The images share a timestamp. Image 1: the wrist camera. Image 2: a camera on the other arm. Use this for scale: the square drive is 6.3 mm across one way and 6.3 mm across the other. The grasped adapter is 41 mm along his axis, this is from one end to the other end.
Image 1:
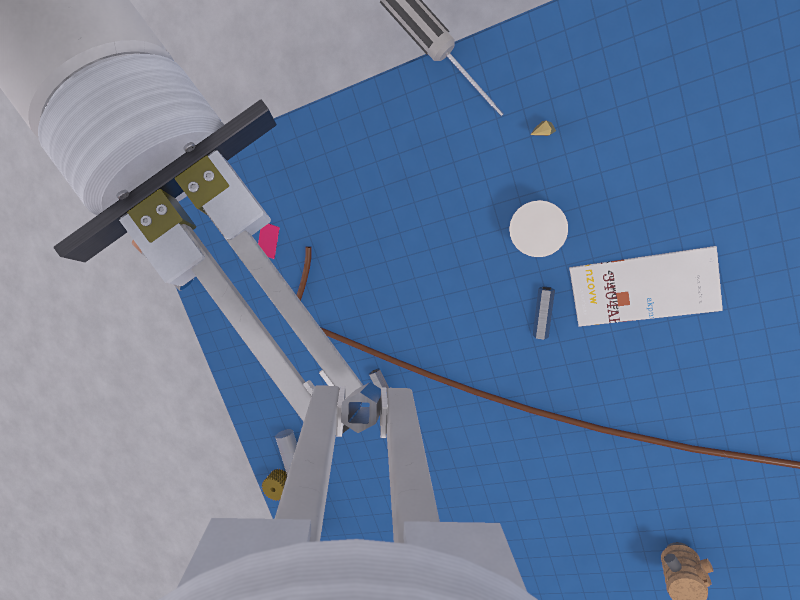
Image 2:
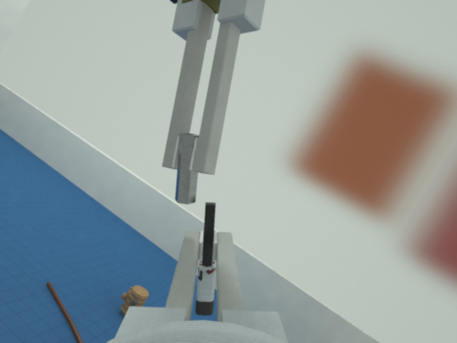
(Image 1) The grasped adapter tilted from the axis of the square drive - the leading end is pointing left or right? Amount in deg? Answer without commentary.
Right, 4°
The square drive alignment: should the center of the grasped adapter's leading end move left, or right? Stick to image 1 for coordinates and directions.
Left
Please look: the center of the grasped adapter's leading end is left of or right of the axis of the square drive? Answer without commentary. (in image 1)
Right
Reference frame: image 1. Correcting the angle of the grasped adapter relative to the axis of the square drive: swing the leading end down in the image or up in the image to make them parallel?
Up
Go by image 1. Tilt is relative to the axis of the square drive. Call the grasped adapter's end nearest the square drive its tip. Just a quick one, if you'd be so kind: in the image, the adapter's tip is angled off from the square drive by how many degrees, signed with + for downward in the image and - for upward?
+2°
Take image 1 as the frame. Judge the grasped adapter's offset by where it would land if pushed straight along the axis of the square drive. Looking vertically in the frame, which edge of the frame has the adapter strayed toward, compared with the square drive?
The top edge
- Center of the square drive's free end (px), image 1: [340, 425]
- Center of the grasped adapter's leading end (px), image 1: [369, 398]
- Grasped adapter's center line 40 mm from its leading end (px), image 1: [359, 412]
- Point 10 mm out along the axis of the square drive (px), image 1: [338, 430]
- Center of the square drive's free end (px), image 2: [210, 203]
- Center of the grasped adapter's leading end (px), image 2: [185, 201]
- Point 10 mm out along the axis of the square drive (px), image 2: [211, 187]
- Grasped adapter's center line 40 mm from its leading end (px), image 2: [190, 136]
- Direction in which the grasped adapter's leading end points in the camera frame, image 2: [-0.10, 0.98, 0.18]
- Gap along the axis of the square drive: 0.9 mm
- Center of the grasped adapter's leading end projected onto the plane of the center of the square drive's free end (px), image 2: [185, 202]
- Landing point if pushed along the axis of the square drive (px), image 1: [369, 398]
